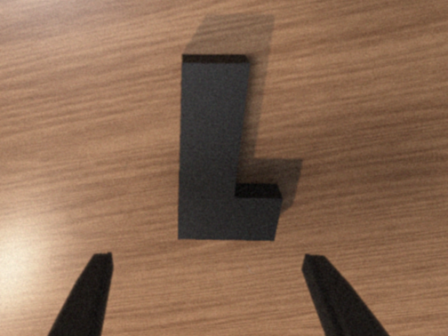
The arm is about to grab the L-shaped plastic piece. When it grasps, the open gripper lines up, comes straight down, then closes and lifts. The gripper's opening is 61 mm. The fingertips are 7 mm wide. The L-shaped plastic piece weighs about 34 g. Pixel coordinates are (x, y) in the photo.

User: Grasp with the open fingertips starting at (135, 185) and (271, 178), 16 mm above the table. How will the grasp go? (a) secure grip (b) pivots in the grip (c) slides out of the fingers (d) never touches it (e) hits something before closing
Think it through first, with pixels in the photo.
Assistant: Way in: clear.
Between the pads: nothing. They close 3 mm short of it.
Answer: d
